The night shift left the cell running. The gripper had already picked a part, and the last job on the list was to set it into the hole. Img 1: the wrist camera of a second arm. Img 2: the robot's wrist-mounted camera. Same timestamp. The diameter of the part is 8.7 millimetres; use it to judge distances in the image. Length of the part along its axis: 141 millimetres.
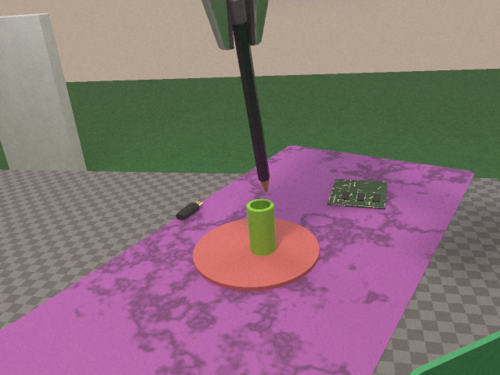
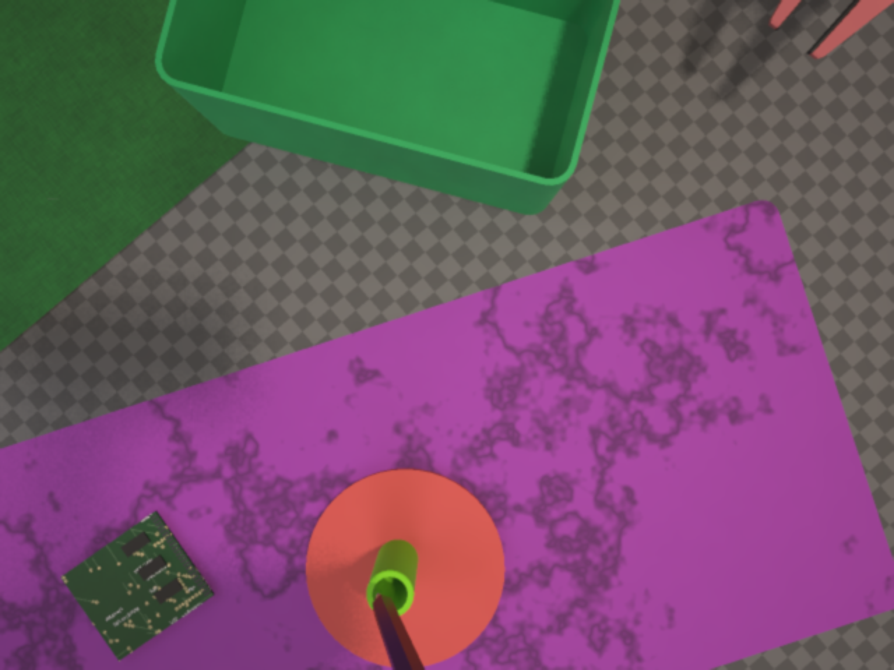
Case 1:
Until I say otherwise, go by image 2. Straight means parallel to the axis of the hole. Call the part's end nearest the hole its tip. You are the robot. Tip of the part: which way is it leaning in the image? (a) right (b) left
b

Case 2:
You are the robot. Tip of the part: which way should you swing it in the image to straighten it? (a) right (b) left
a

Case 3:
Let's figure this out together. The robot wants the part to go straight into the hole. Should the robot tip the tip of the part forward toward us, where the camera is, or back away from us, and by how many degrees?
Forward toward us, 12 degrees.

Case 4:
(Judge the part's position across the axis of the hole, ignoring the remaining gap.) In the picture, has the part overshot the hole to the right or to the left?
It has overshot to the left.

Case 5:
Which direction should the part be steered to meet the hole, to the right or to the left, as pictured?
It should be steered to the right.

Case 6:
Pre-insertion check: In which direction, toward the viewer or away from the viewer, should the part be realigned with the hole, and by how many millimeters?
Away from the viewer, 2.2 mm

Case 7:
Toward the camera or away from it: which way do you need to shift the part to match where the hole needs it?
Away
